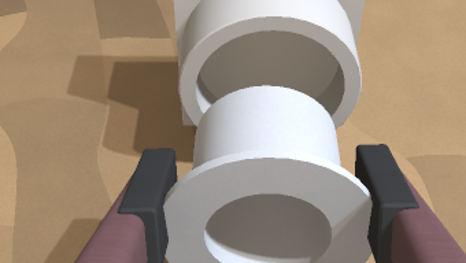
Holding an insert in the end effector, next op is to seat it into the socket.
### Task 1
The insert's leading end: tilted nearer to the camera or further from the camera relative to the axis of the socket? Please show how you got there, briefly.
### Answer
If it were straight, the insert would be seen about 46° from end-on
It's seen about 43° from end-on
Its tail end leans 46 - 43 = 3° nearer to the camera, so its leading end points further from the camera
Answer: further
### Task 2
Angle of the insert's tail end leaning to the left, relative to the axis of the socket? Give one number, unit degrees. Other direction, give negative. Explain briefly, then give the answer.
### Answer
Leading end at (265, 141)
20 mm back along its center line: (267, 209)
If it were straight, that would be at (269, 212)
The difference has a component of 2.2 px to the left
At about 4.99 px/mm, that's 2.2 / 4.99 = 0.4 mm
Its tail end leans asin(0.4 / 20) = 1° that way, so its leading end points to the right
Answer: 1
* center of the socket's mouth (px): (270, 91)
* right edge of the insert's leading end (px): (335, 137)
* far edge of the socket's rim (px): (273, 142)
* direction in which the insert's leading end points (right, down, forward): [0.00, -0.65, 0.76]
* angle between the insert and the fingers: 21°
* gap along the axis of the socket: 15.9 mm
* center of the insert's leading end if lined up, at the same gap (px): (273, 138)
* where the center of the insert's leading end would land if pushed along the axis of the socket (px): (263, 94)
